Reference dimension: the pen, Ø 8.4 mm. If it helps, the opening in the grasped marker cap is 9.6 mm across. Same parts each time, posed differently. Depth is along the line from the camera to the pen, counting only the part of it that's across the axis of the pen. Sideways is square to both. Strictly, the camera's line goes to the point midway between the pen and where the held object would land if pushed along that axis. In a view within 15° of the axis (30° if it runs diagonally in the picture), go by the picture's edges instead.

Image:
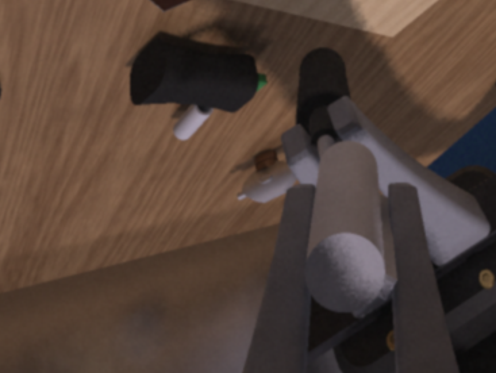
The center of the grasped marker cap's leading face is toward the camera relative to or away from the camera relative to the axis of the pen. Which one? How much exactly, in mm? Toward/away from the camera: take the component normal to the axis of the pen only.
away, 1.4 mm
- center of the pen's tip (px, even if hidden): (326,162)

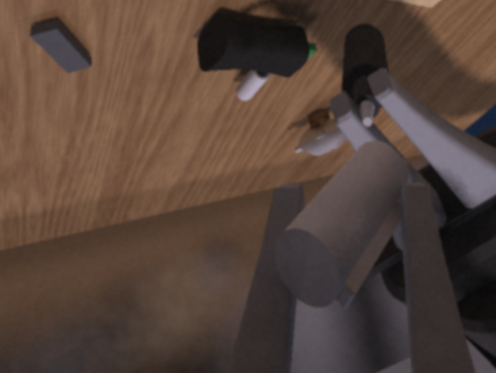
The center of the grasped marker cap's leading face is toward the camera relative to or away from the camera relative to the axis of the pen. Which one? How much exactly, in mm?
toward, 2.4 mm
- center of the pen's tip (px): (367,122)

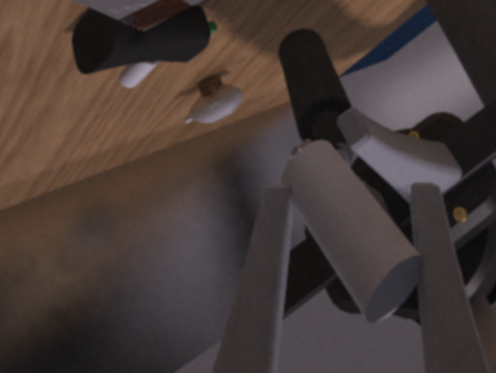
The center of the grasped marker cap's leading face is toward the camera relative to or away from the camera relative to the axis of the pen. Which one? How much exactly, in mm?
toward, 10.5 mm
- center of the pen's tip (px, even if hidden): (347,182)

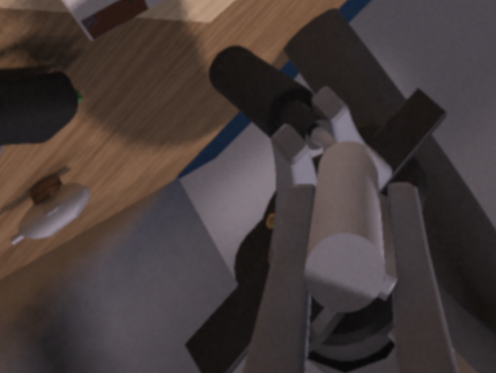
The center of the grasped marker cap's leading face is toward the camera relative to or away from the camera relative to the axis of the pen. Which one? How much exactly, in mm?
toward, 2.6 mm
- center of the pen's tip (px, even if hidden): (337,149)

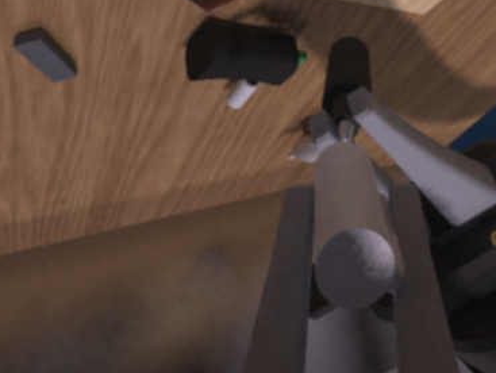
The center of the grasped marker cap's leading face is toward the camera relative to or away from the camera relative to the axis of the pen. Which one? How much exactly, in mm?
toward, 6.2 mm
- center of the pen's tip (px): (345,143)

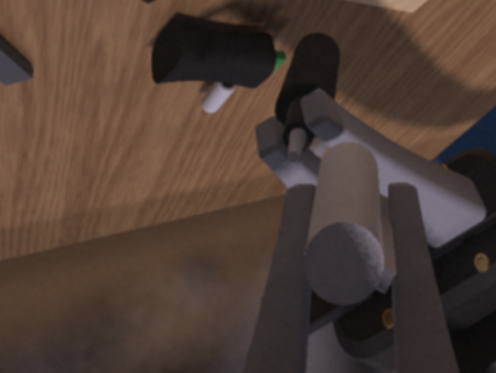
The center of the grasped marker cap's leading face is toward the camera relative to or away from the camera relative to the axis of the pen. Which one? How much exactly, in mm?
away, 1.1 mm
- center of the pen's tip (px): (293,156)

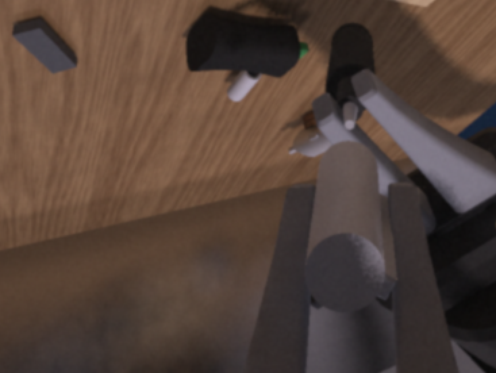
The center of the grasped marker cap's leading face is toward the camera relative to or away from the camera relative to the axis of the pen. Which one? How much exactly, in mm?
0.0 mm
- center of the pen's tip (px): (349,124)

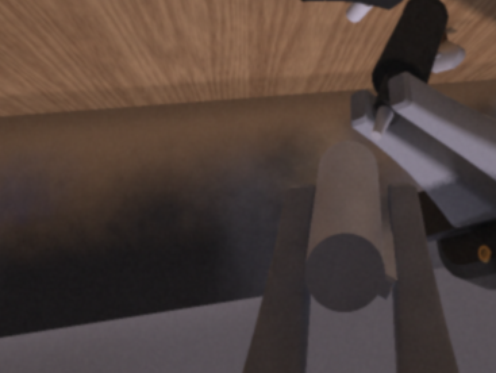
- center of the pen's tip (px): (376,135)
